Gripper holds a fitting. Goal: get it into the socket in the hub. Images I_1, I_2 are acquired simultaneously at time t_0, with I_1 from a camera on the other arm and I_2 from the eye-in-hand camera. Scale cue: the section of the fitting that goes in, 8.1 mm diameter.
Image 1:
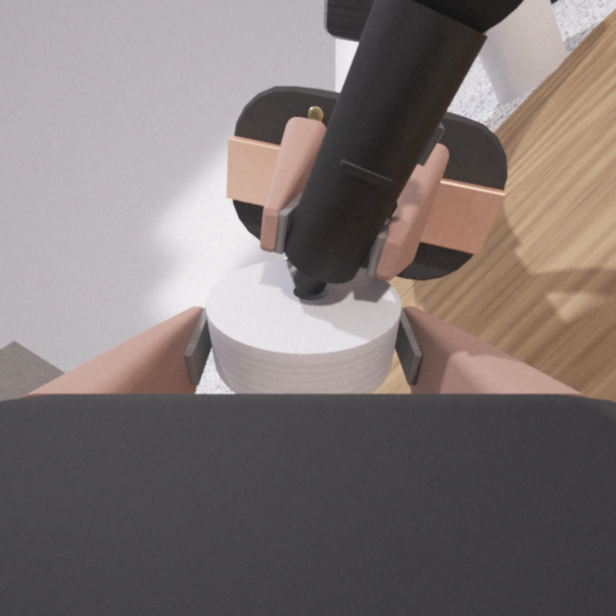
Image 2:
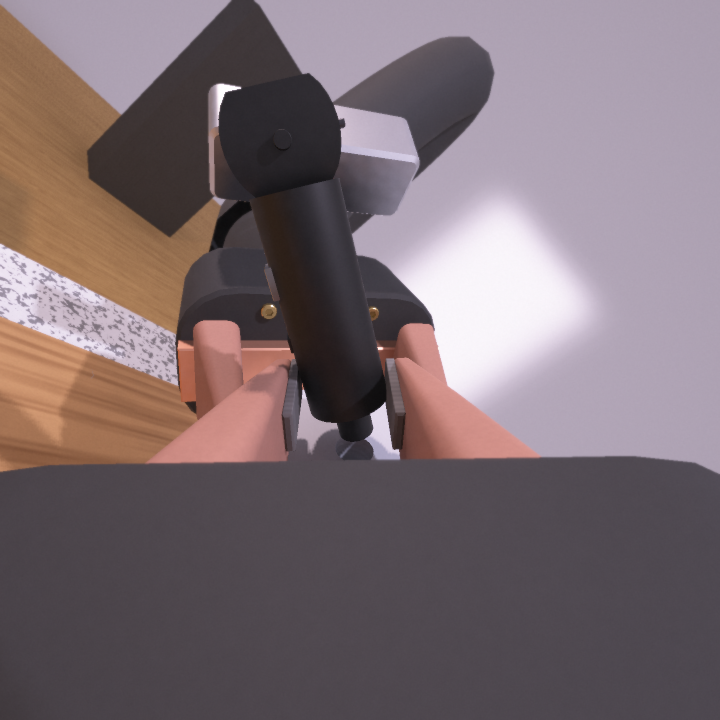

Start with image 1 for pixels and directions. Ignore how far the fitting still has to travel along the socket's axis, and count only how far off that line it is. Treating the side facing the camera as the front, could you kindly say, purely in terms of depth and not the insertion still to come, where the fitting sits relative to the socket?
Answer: In front of it
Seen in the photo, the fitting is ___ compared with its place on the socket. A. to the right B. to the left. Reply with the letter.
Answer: B
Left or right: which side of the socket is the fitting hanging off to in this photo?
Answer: left
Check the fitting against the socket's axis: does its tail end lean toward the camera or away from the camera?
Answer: toward
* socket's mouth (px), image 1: (310, 291)
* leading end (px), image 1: (308, 283)
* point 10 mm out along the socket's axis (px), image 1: (311, 254)
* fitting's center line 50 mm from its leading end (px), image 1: (417, 47)
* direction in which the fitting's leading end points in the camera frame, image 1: [-0.32, 0.68, 0.66]
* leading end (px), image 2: (356, 431)
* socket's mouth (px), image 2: (354, 449)
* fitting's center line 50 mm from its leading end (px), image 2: (300, 213)
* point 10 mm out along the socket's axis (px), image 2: (361, 416)
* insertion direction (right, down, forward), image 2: [-0.16, 0.84, 0.52]
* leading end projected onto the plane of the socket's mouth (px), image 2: (354, 442)
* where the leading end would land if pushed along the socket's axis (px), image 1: (308, 295)
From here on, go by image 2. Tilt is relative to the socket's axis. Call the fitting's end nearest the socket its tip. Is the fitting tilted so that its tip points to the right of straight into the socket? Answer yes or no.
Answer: yes
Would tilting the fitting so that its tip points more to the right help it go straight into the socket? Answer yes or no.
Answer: no
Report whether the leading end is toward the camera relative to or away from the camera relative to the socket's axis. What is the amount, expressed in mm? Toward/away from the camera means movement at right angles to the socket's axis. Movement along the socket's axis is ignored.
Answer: away, 2.3 mm
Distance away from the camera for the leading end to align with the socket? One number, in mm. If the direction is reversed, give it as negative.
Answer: -2.3
